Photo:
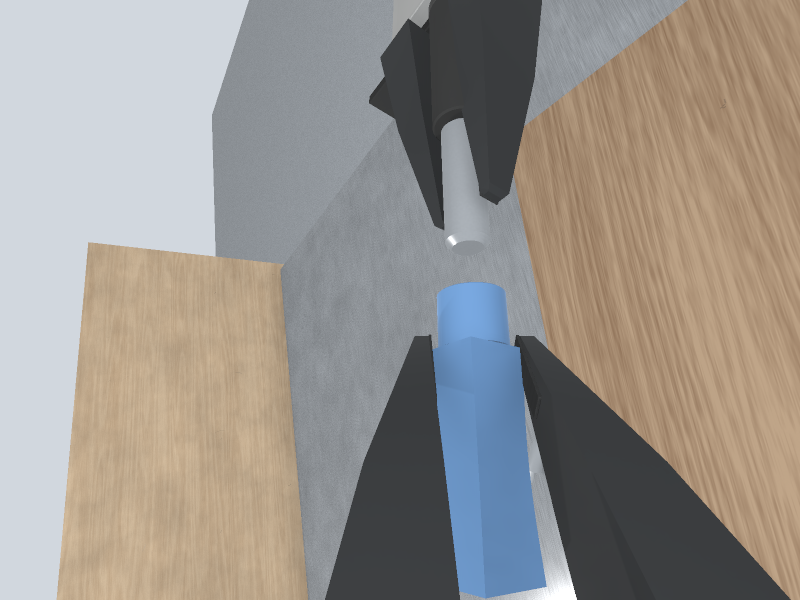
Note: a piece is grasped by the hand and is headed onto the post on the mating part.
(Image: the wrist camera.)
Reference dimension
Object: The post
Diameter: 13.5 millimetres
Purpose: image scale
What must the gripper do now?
It's lined up and straight, so guide it straight on.
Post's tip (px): (468, 248)
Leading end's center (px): (470, 295)
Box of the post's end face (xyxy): [452, 240, 484, 255]
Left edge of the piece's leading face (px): (436, 297)
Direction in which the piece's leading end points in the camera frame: [0.00, -0.93, 0.36]
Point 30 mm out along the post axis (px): (473, 346)
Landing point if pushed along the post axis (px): (468, 248)
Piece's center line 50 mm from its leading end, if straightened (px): (481, 484)
